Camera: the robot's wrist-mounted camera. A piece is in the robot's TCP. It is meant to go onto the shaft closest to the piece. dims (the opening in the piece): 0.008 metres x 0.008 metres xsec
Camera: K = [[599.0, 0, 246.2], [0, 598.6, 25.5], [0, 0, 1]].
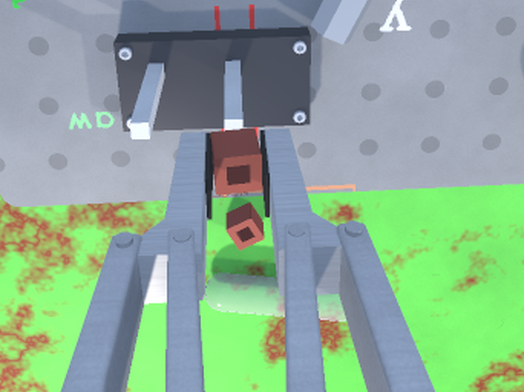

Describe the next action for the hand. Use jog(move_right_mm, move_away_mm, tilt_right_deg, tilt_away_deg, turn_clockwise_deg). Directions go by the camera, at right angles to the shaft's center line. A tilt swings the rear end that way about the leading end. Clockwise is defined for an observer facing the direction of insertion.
jog(0.2, 7.4, -7, -8, 0)
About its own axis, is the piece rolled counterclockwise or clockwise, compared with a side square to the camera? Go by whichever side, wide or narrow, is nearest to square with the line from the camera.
clockwise
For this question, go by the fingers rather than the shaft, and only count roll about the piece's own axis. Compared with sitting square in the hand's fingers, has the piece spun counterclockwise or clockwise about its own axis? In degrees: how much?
0°
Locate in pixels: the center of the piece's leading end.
[233, 147]
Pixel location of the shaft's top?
[233, 127]
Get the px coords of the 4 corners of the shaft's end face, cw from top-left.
[224, 119], [242, 119], [243, 135], [224, 136]
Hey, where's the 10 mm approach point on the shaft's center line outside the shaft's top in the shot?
[233, 140]
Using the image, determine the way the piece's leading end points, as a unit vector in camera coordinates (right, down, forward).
[-0.14, -0.46, 0.87]
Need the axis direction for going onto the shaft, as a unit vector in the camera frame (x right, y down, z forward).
[-0.03, -0.35, 0.94]
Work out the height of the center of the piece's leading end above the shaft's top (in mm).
27
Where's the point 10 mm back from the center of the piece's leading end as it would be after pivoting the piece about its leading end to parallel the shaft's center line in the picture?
[233, 162]
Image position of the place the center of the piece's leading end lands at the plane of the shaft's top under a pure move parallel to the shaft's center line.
[232, 111]
